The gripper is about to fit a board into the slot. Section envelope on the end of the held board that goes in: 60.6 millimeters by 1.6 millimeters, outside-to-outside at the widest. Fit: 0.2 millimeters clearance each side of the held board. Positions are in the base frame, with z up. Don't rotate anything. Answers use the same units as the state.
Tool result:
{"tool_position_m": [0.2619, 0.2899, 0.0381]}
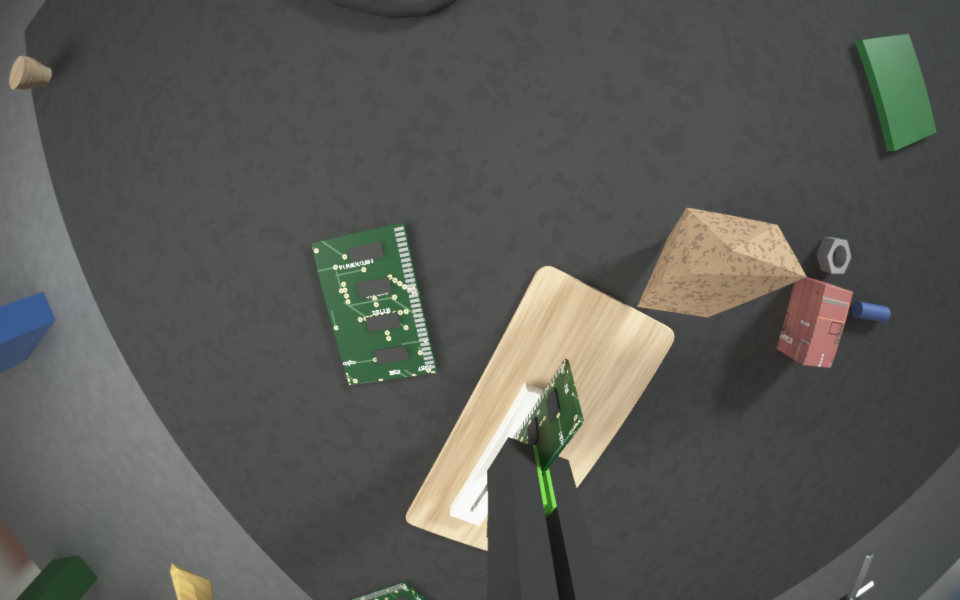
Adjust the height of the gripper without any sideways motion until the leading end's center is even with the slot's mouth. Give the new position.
[0.2619, 0.2899, 0.0345]
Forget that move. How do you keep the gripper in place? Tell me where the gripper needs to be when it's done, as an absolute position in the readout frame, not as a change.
[0.2619, 0.2899, 0.0381]
